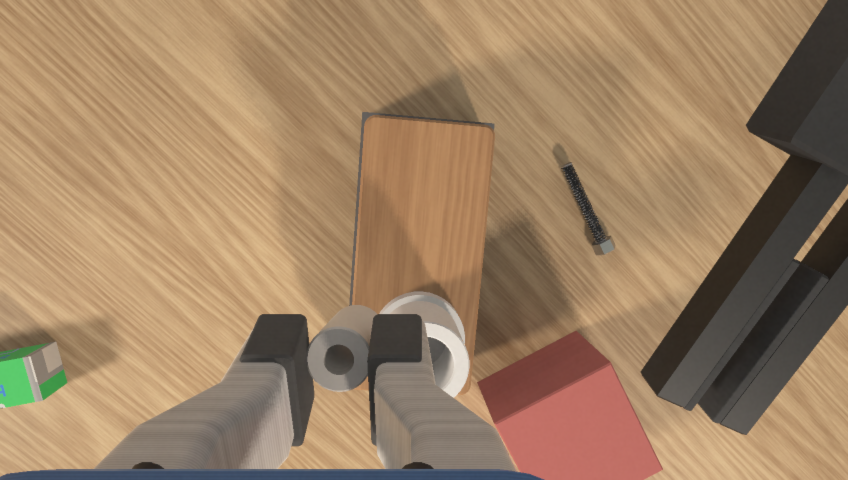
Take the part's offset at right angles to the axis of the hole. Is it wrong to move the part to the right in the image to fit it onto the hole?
No

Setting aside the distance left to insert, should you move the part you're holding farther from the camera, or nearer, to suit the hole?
Farther

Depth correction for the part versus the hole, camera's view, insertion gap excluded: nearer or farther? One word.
farther

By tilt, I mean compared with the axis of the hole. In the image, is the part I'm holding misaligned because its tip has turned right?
Yes

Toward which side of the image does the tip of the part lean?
Right

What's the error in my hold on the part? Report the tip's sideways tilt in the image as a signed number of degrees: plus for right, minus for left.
6°

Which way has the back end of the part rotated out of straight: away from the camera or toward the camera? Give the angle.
Toward the camera, 4°
